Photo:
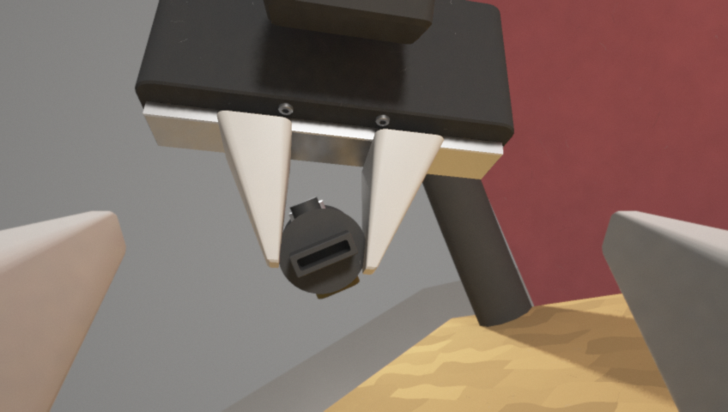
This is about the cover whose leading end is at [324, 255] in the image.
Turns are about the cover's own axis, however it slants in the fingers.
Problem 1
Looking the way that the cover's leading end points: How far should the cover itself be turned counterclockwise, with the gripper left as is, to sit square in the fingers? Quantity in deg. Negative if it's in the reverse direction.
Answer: 27
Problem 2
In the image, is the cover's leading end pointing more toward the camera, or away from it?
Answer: toward
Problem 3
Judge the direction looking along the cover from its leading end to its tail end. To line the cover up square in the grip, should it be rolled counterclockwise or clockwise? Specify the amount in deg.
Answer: clockwise, 27°
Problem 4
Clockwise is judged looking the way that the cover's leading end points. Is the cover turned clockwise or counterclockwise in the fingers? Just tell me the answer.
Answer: clockwise
